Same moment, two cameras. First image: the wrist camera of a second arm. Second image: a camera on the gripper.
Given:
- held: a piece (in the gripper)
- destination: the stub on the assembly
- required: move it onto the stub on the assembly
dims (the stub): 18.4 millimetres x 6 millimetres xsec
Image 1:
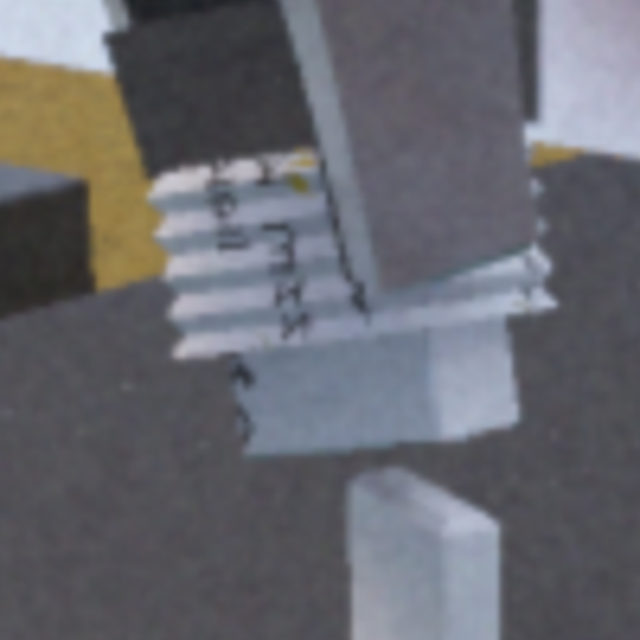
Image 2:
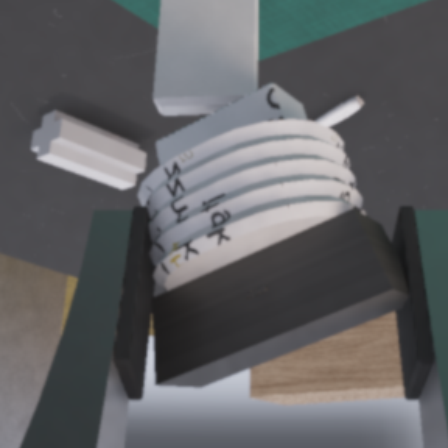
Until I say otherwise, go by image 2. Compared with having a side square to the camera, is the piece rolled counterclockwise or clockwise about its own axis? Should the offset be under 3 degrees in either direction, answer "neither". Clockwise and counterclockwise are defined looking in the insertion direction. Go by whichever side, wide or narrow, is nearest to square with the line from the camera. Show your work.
Across its leading end, its midline runs from (172, 151) to (288, 93)
Square to the camera, that would run from (161, 141) to (295, 105)
So it's rolled about 24° counterclockwise
So: counterclockwise
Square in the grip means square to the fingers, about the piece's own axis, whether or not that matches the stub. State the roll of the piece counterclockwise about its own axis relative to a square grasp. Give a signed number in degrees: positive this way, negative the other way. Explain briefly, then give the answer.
Across its leading end, its midline runs from (172, 151) to (288, 93)
Square in the fingers, that would run from (161, 139) to (295, 107)
So it's rolled about 28° counterclockwise
So: +28
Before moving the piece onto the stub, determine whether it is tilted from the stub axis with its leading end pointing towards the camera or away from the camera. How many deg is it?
away, 3 degrees
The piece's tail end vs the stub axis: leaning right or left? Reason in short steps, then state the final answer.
Leading end at (229, 123)
30 mm back along its center line: (272, 285)
If it were straight, that would be at (224, 294)
The difference has a component of 48.0 px right
At about 6.26 px/mm, that's 48.0 / 6.26 = 7.7 mm
Its tail end leans asin(7.7 / 30) = 15° that way, so its leading end points left
So: right
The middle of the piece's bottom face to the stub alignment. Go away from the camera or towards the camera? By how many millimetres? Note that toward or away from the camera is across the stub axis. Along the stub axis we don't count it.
away, 2.6 mm
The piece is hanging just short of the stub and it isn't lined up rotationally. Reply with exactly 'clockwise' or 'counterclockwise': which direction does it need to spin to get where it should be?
clockwise
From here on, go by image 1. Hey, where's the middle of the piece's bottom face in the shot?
(381, 441)
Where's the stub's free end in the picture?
(422, 491)
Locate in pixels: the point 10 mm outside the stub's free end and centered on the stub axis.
(422, 386)
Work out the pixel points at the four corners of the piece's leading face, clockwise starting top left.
(241, 458), (324, 441), (523, 424), (443, 442)
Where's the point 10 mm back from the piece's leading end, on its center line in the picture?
(365, 332)
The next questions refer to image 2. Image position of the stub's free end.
(205, 109)
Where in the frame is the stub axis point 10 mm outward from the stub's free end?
(203, 160)
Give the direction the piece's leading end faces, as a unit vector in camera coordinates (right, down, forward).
[-0.26, -0.83, 0.50]
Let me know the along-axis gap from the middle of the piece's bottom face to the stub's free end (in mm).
3.8 mm
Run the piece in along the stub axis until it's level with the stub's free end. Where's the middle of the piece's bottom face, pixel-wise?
(229, 104)
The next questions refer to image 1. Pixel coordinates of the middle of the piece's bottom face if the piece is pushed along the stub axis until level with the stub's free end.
(381, 481)
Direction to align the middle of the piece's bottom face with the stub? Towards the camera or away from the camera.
towards
